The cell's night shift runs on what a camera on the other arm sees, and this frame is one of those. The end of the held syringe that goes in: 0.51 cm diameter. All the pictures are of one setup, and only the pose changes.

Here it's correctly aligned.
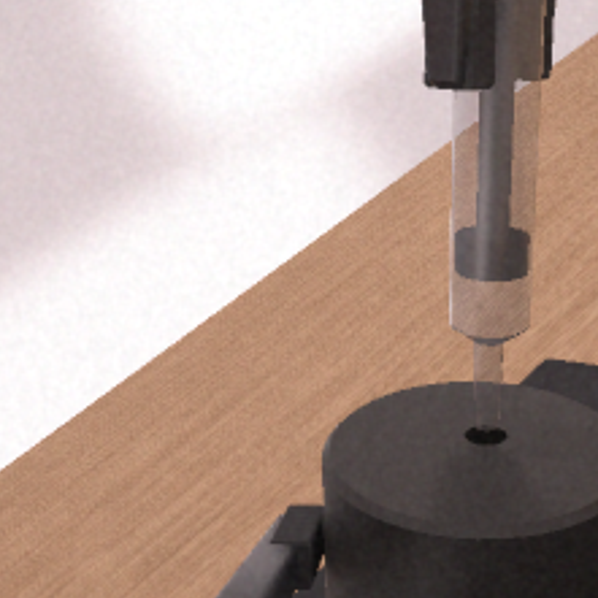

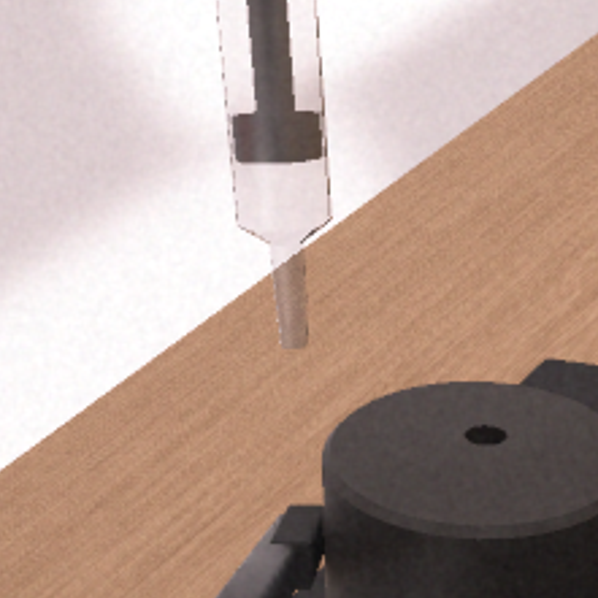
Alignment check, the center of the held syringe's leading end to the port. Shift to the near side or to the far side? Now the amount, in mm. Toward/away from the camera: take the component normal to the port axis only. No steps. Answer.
12.1 mm to the far side
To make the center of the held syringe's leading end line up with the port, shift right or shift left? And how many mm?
30.2 mm right

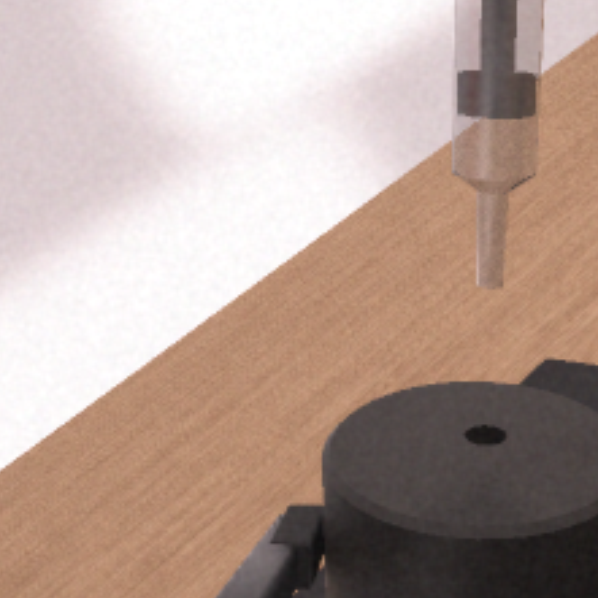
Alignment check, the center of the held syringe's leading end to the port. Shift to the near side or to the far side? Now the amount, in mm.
0.0 mm
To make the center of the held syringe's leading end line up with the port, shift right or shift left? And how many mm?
0.1 mm right

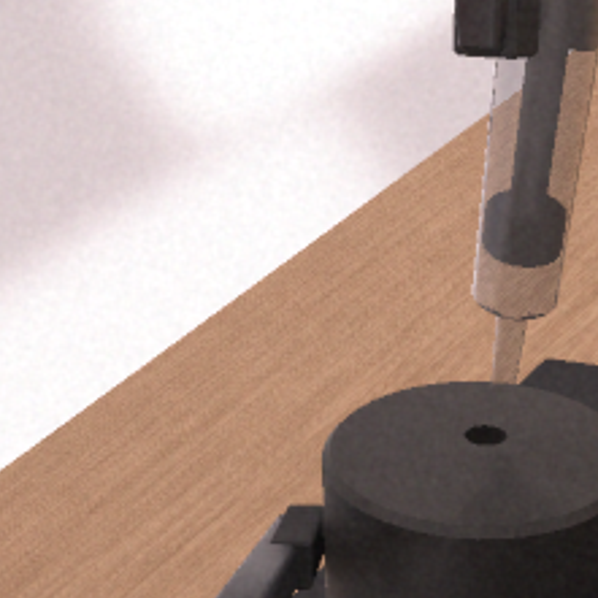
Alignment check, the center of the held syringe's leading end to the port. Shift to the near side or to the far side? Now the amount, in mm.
1.2 mm to the far side
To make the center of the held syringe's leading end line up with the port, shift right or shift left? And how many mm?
2.6 mm left

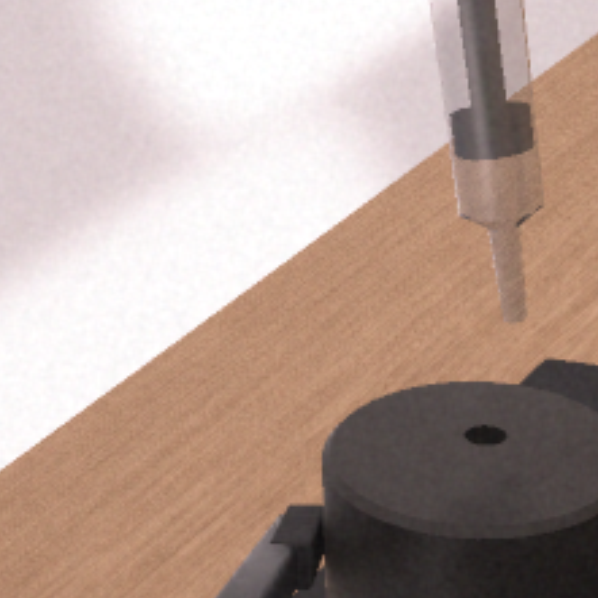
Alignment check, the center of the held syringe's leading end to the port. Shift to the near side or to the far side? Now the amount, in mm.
2.4 mm to the far side
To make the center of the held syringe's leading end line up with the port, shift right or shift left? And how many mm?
4.2 mm left

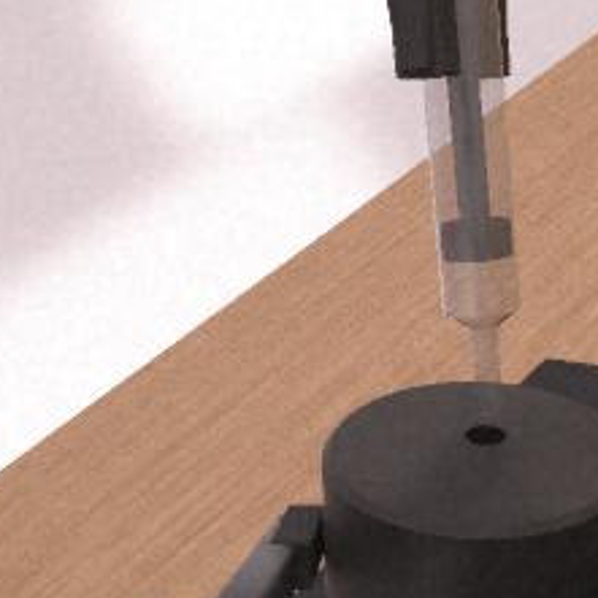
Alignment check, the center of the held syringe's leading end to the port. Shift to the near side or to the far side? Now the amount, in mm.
3.7 mm to the near side
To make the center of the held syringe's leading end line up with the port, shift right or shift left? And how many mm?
0.8 mm left

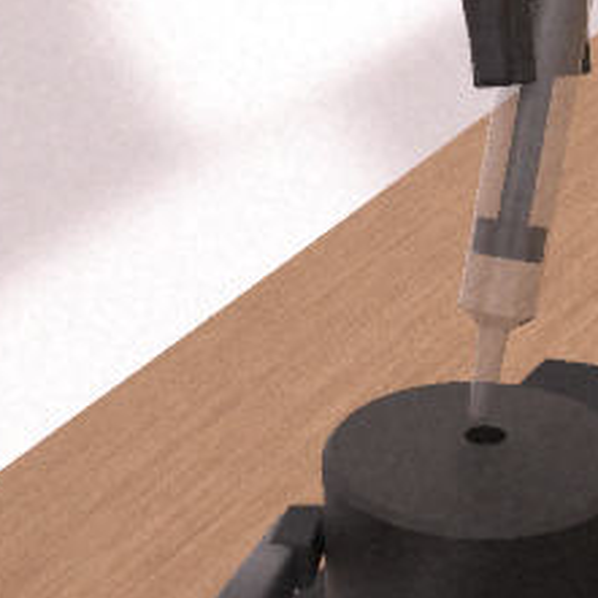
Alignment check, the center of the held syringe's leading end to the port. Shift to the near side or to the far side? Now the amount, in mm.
0.2 mm to the far side
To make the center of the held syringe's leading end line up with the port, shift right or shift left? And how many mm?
1.4 mm right
